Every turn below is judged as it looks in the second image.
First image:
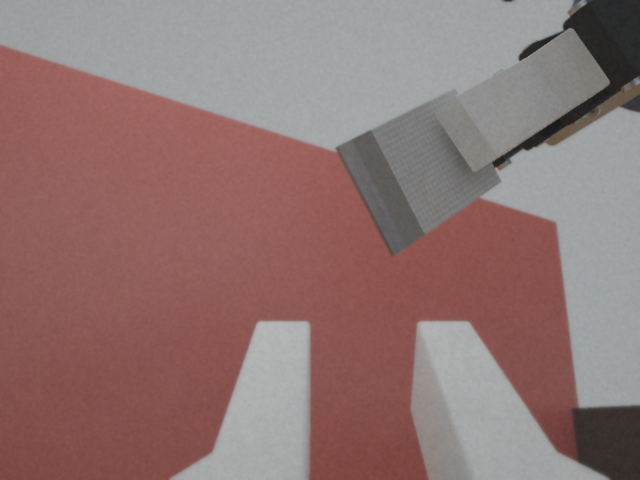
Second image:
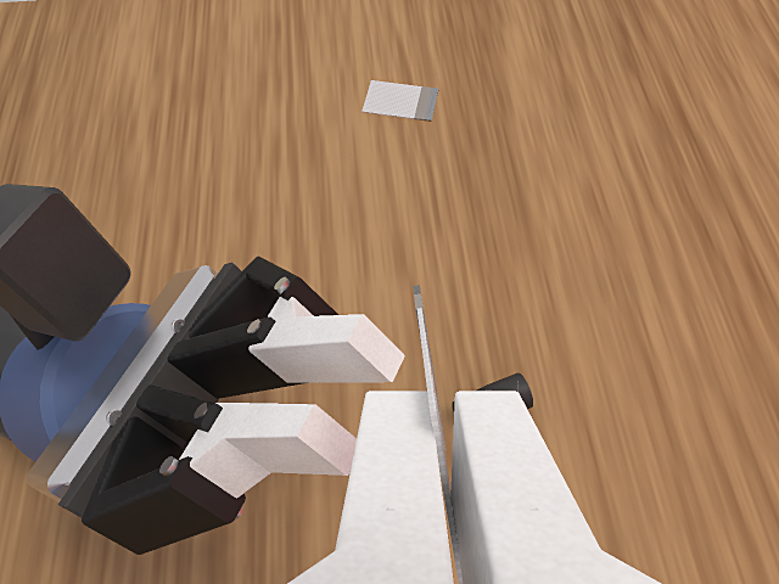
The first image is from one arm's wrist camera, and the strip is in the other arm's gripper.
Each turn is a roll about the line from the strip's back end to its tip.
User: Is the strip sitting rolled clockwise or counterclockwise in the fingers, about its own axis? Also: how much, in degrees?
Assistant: Counterclockwise, 9.7 deg
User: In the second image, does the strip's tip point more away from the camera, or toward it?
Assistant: Away
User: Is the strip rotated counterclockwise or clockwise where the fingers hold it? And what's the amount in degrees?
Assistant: Counterclockwise, 9.7 deg
